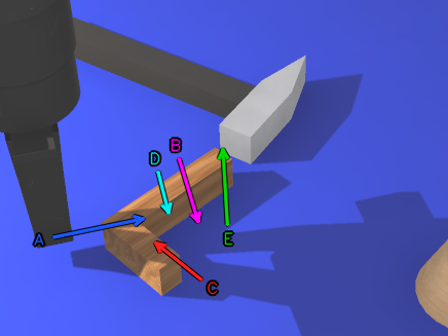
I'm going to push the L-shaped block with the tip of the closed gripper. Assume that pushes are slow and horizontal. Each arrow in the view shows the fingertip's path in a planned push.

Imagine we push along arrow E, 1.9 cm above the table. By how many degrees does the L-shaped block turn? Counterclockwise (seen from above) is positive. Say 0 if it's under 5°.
18
